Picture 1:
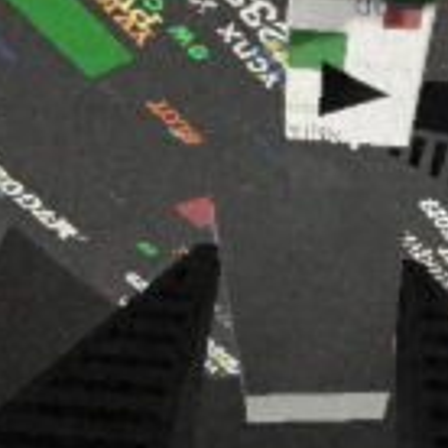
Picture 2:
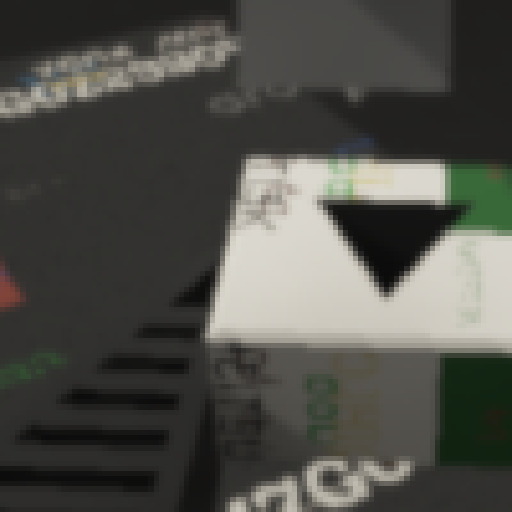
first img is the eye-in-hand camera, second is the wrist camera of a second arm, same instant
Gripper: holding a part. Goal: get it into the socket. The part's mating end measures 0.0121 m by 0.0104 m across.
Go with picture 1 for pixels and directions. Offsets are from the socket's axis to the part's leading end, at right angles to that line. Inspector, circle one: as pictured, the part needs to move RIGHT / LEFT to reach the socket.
Right
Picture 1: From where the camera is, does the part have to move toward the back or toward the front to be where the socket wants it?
front
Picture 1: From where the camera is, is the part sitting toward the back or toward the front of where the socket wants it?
back
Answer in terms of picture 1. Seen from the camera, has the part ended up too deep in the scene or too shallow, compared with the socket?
Too deep
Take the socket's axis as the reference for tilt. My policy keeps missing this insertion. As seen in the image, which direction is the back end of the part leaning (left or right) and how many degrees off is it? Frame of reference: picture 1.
Right, 6 degrees
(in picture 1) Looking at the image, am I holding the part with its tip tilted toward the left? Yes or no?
Yes
